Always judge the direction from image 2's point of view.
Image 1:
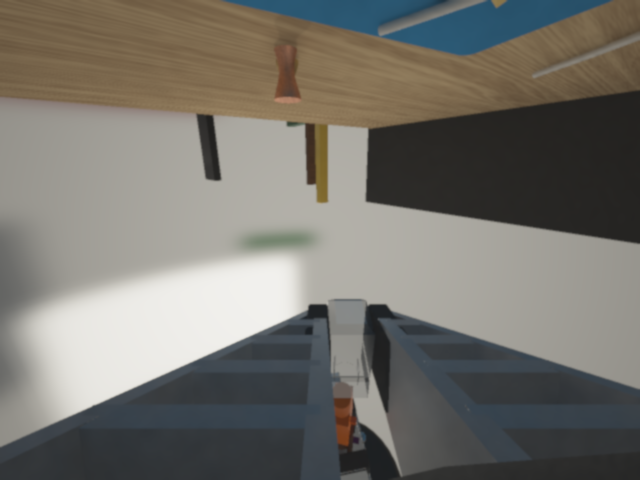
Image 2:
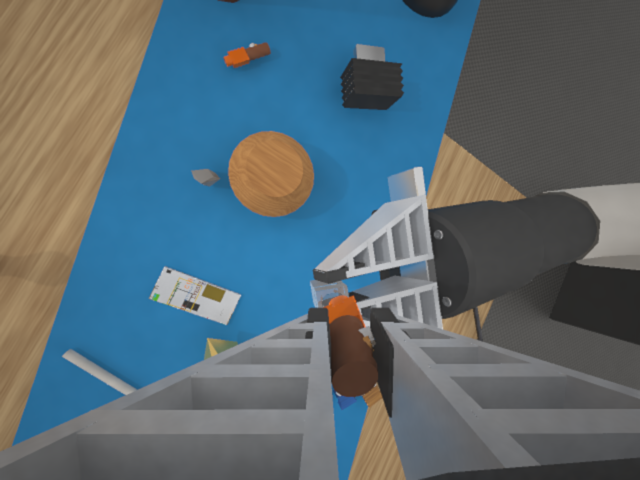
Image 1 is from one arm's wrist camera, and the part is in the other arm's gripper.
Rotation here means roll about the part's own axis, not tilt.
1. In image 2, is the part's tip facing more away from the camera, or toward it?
away
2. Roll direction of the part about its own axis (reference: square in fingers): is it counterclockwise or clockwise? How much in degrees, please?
counterclockwise, 22°
